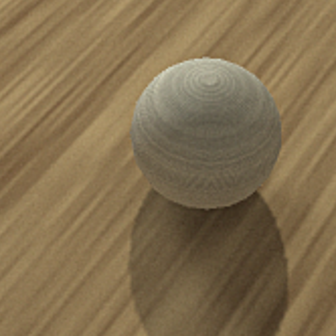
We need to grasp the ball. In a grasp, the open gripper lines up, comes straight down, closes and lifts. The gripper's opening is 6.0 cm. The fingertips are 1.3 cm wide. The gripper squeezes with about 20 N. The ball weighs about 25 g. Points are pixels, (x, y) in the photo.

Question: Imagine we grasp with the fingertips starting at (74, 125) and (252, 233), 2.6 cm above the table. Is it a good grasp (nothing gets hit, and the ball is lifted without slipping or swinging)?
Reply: No
